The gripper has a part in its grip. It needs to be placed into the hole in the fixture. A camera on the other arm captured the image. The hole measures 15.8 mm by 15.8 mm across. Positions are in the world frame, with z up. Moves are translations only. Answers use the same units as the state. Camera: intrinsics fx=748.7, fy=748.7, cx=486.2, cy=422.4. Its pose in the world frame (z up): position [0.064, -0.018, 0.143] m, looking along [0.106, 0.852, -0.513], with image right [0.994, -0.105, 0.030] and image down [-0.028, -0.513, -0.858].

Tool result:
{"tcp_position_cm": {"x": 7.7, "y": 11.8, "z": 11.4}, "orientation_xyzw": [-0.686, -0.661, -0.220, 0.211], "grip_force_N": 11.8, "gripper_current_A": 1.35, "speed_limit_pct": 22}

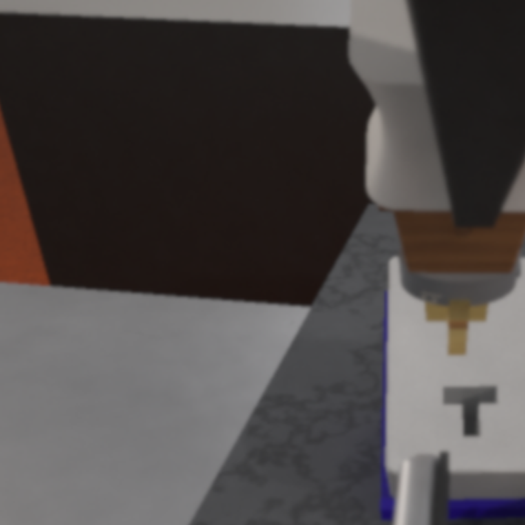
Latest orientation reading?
[-0.686, -0.661, -0.220, 0.211]
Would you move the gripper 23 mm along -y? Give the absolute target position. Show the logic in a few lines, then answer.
Now at {"x": 7.7, "y": 11.8, "z": 11.4}
Move by {"x": 0.0, "y": -2.3, "z": 0.0}
x: 7.7 + 0.0 = 7.7
y: 11.8 - 2.3 = 9.5
z: 11.4 + 0.0 = 11.4
Final answer: {"x": 7.7, "y": 9.5, "z": 11.4}
